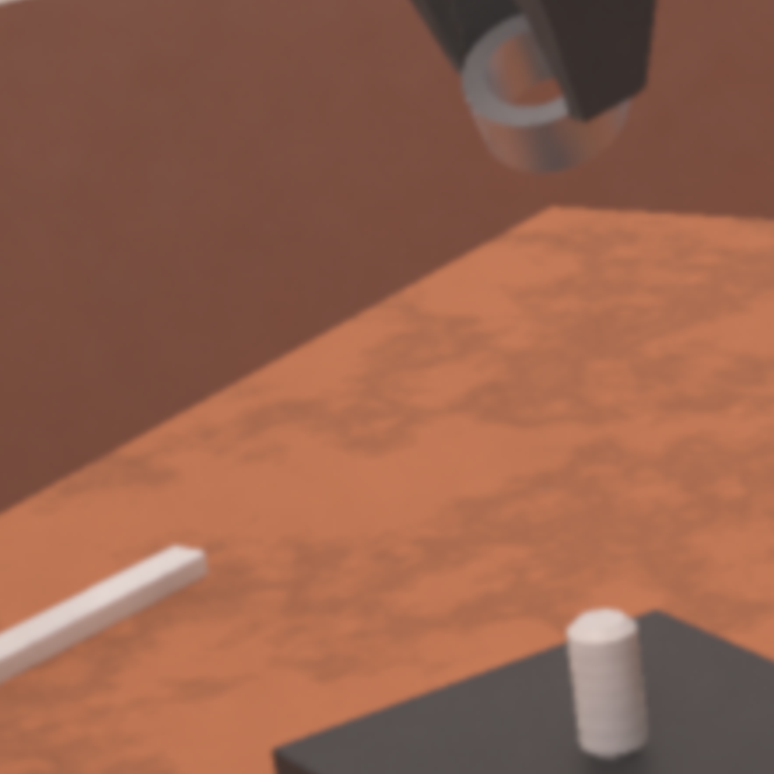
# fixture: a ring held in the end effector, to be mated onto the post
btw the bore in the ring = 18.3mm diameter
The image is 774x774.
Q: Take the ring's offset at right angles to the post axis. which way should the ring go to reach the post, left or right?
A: left
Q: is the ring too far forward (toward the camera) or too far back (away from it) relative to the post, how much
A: too far back, 3.7 mm
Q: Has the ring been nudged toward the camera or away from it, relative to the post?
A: Away from it
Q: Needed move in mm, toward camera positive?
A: 3.7 mm
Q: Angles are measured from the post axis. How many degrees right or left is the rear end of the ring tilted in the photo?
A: 11° left.
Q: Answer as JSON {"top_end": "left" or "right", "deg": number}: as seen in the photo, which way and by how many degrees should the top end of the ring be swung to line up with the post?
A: {"top_end": "right", "deg": 11}
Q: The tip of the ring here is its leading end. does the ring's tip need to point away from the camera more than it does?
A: no
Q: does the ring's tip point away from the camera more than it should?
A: yes
